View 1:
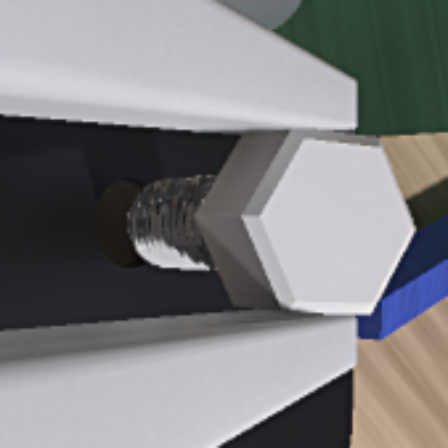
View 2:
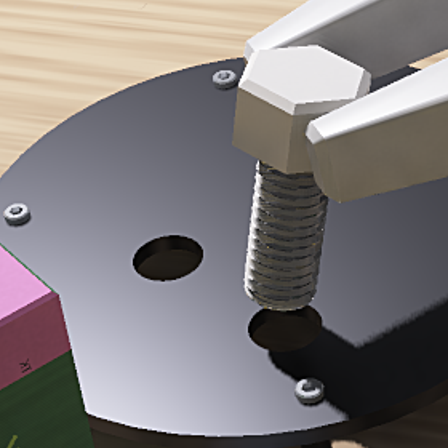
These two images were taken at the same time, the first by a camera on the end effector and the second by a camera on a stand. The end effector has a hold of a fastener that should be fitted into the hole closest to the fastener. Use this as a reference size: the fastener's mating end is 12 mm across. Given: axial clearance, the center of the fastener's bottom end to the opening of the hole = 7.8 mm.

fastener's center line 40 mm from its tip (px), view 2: (306, 76)
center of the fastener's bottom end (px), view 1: (167, 223)
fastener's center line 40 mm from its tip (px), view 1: (336, 222)

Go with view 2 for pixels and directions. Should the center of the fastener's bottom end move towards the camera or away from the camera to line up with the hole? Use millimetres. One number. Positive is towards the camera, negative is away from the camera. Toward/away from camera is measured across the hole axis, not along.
0.0
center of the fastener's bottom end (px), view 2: (279, 290)
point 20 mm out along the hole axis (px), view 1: (227, 223)
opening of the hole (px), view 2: (285, 326)

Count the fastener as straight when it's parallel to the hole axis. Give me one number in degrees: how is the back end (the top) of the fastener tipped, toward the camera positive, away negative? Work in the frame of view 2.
-4°

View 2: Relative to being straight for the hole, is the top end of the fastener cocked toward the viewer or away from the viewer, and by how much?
Away from the viewer, 4°
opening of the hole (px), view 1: (131, 223)
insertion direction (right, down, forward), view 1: [-0.68, 0.00, 0.73]

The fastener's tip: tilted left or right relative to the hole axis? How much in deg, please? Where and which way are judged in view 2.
left, 12°
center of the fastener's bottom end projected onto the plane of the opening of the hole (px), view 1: (131, 223)
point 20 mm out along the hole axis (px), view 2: (272, 232)
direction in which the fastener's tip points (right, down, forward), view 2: [-0.11, 0.84, 0.54]
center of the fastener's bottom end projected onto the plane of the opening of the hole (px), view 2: (284, 326)

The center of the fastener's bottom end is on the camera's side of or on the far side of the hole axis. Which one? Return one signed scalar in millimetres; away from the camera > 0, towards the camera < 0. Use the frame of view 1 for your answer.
0.1
